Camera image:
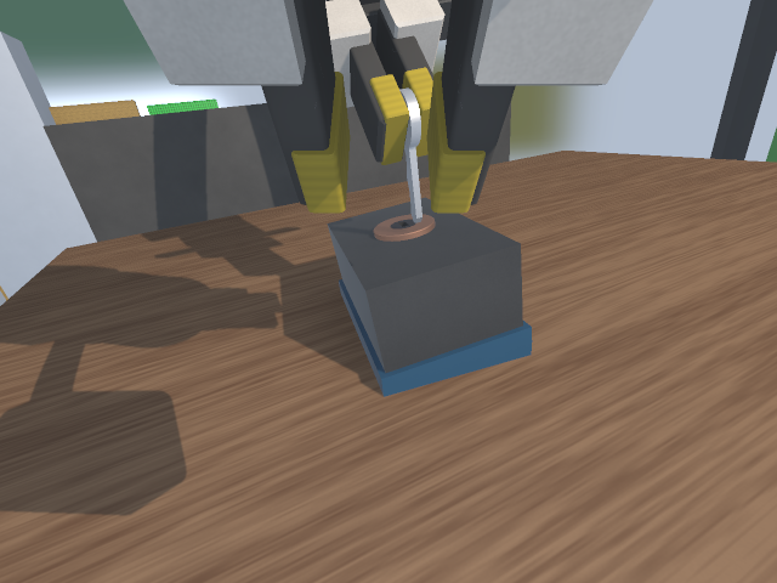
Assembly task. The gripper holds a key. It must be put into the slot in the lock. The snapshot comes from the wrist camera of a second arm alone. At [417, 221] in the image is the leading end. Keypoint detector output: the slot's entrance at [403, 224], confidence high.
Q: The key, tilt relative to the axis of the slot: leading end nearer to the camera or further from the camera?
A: Further
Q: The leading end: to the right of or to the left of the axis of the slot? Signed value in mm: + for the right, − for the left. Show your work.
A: Leading end at [417, 221], slot at [403, 224]
Gap along the axis ≈ 4.8 mm
Pushed straight in, it lands at [419, 232]
Its miss has a component of 13.8 px to the right
Scale that way ≈ 2.2 px/mm
Offset = 13.8 / 2.2 = 6.3 mm
=> 6.3
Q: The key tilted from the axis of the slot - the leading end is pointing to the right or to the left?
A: Left
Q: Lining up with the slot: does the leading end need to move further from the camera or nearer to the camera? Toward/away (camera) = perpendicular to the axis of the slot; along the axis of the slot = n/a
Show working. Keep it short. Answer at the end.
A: Leading end at [417, 221], slot at [403, 224]
Gap along the axis ≈ 4.8 mm
Pushed straight in, it lands at [419, 232]
Its miss has a component of 10.9 px nearer to the camera
Scale that way ≈ 0.7 px/mm
Offset = 10.9 / 0.7 = 15.6 mm
=> Further
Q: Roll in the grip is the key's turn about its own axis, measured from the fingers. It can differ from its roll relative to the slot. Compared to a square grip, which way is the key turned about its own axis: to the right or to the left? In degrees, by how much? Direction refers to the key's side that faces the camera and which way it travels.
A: Unclear from this view: probably between 19° left and 16° right. A closer look or another angle would help.
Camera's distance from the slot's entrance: 18.1 cm
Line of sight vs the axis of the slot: 73°
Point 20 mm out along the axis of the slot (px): [396, 181]
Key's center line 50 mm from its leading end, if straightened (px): [396, 92]
